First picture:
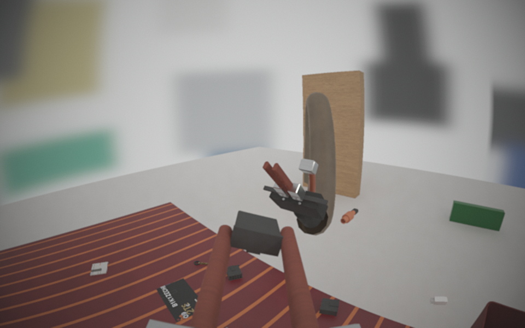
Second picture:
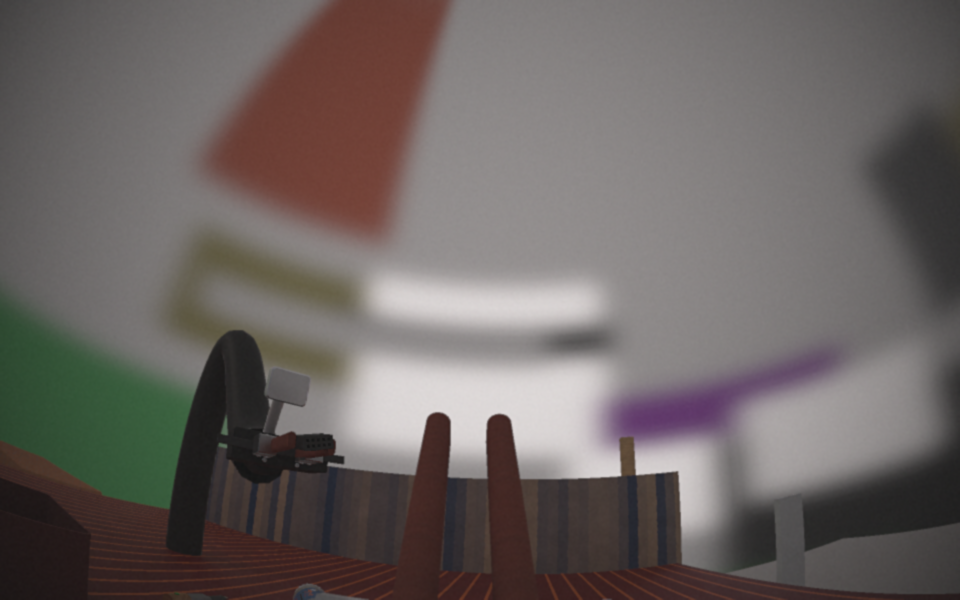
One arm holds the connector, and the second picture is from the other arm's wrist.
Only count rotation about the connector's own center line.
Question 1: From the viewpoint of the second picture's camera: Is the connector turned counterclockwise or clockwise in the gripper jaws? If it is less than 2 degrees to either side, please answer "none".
counterclockwise
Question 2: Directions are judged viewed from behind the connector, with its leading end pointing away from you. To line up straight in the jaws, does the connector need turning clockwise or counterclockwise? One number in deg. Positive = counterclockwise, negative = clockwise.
13
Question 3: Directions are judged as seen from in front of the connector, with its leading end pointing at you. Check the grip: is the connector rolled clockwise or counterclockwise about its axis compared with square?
counterclockwise
